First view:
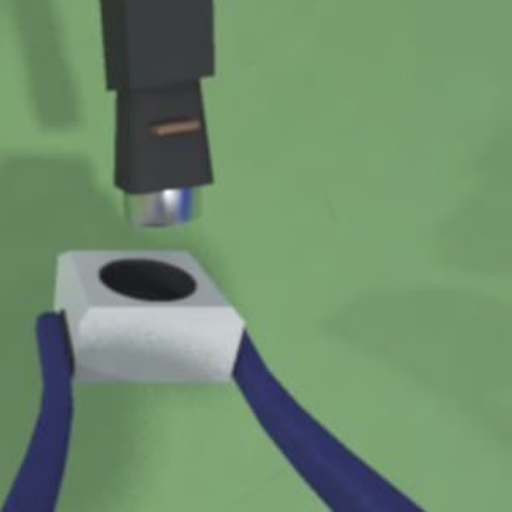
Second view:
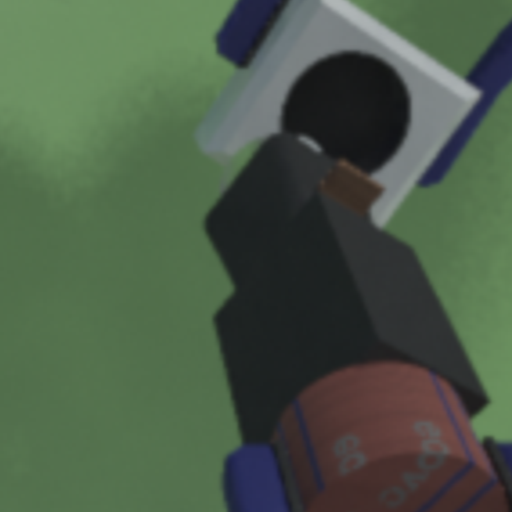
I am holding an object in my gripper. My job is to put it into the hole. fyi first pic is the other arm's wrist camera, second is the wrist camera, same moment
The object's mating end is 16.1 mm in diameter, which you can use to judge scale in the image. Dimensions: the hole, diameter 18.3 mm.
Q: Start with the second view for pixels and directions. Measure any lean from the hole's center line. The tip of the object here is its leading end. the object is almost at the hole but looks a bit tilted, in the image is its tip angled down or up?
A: its tip is angled up.

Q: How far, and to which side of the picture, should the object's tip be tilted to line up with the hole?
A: 2° to the right

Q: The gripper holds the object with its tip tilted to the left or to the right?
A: The tip is tilted to the left.

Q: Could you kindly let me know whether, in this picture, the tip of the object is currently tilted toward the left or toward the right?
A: The tip is tilted toward the left.

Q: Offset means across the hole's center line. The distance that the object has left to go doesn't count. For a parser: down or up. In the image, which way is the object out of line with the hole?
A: down

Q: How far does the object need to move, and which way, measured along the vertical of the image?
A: 7.7 mm toward the top

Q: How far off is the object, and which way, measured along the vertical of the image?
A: 7.7 mm toward the bottom

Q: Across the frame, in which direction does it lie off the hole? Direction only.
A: left

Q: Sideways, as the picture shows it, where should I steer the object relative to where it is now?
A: Further right

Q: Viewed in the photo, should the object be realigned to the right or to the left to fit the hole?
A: Right
